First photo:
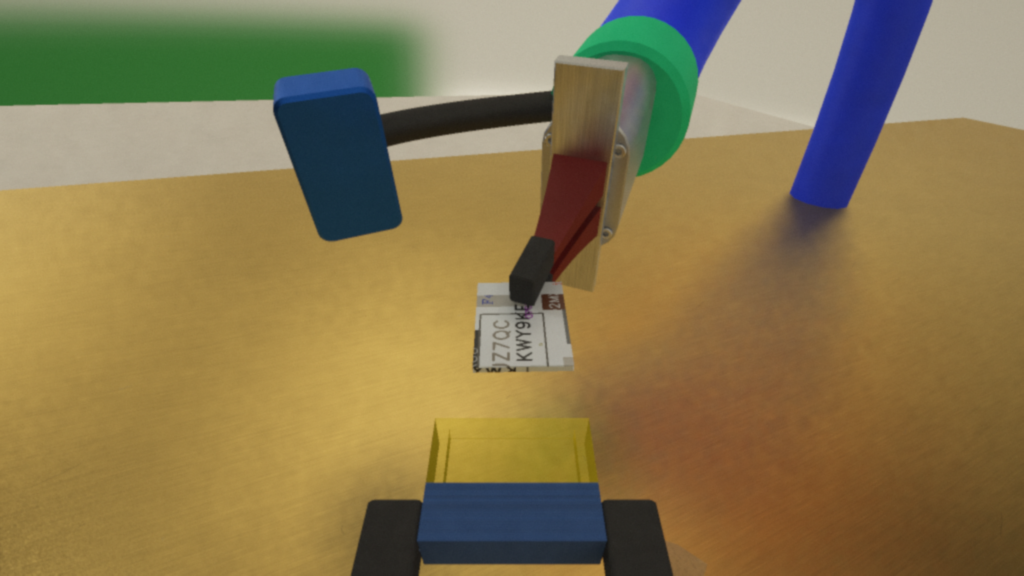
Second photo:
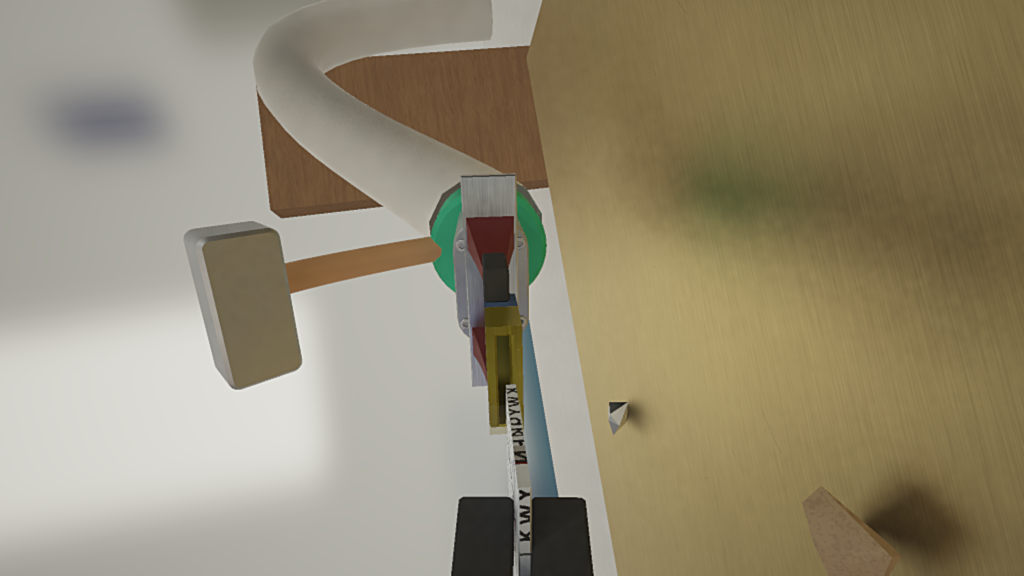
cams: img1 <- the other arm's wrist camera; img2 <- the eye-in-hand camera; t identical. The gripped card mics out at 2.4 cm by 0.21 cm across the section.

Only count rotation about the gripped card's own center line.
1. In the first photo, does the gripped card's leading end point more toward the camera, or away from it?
toward
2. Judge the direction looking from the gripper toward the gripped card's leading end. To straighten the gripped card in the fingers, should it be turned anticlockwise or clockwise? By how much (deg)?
0°
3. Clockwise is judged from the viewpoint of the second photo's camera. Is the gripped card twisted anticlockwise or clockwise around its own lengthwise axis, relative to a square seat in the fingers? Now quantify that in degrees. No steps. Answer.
0°
